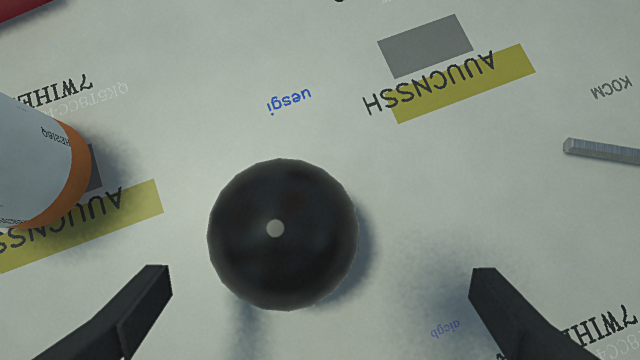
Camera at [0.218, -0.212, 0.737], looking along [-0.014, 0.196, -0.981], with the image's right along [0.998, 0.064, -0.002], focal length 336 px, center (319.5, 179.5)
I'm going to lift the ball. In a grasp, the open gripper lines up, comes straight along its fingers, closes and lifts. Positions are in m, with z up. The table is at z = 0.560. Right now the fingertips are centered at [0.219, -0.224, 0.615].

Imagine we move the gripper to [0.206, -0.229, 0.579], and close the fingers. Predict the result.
It slips out as the fingers close.
